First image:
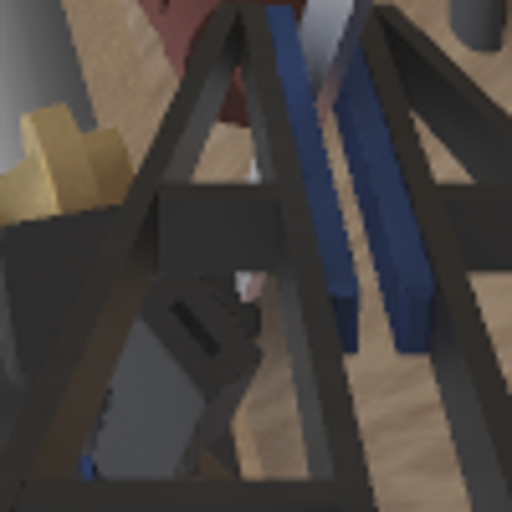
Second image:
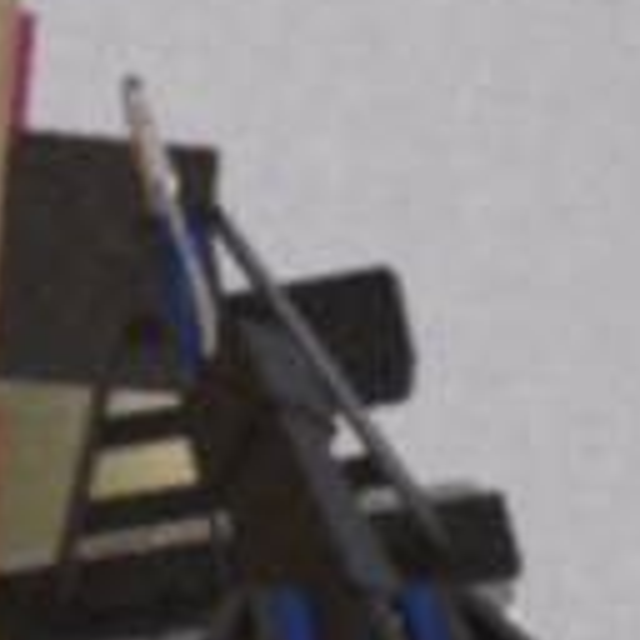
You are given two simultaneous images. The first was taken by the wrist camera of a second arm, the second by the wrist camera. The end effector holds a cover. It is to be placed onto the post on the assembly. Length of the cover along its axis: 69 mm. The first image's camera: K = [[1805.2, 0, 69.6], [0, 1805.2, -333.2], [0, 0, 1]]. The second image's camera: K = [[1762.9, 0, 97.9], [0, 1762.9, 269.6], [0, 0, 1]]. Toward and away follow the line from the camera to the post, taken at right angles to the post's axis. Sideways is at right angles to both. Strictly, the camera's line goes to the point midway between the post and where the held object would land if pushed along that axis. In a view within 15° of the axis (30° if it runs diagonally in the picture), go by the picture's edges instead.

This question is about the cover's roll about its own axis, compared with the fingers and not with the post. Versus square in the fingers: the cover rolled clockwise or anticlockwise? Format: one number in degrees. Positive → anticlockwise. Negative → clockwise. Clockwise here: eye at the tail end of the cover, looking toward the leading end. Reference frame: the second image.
-29

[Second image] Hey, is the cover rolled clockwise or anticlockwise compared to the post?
Clockwise

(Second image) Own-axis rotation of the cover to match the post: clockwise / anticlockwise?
Anticlockwise

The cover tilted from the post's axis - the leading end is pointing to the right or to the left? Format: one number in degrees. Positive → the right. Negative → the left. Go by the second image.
-1

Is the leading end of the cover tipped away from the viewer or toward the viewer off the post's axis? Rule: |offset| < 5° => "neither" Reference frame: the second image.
neither

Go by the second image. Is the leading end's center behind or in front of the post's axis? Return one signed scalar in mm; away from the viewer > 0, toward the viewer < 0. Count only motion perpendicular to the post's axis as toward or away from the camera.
-4.2

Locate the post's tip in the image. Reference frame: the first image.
(242, 265)

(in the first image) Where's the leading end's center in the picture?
(195, 327)

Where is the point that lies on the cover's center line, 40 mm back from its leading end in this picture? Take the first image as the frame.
(146, 450)

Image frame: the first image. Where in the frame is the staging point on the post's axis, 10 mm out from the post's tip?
(226, 311)

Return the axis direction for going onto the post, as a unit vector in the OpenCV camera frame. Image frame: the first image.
[0.06, -0.63, -0.77]

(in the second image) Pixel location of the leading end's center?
(236, 378)

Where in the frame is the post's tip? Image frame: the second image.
(209, 331)

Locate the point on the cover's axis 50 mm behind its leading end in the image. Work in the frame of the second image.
(331, 618)

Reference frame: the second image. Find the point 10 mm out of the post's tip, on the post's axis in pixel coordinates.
(220, 362)

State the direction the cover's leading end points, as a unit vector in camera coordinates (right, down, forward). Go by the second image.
[-0.06, -0.28, 0.96]

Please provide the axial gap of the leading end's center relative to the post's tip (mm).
26.3 mm

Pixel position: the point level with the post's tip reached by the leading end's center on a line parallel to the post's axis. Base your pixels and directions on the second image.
(207, 295)

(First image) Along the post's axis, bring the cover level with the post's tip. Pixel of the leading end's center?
(233, 212)
